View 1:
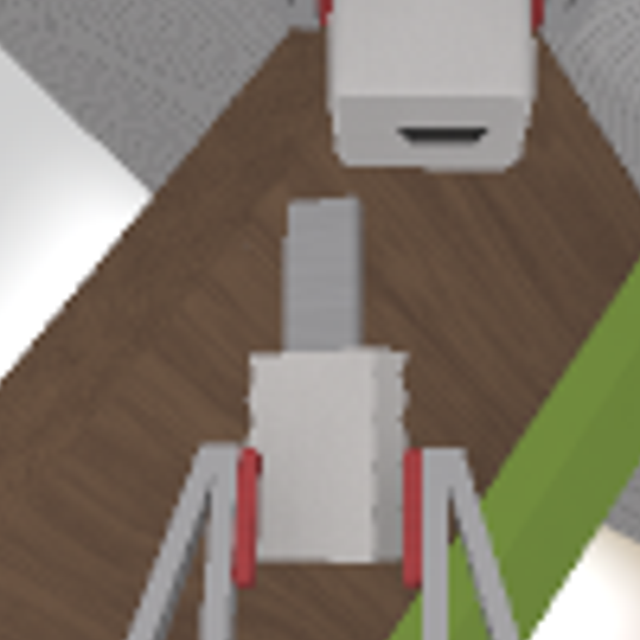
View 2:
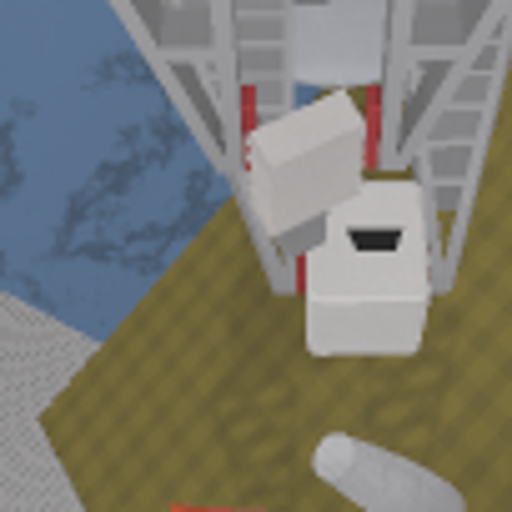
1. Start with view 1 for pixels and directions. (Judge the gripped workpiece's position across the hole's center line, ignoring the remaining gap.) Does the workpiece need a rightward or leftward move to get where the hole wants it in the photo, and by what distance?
Rightward, 13.2 mm
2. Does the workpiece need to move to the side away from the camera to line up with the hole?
No
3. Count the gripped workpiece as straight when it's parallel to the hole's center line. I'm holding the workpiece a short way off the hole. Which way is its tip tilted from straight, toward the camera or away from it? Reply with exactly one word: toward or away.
toward
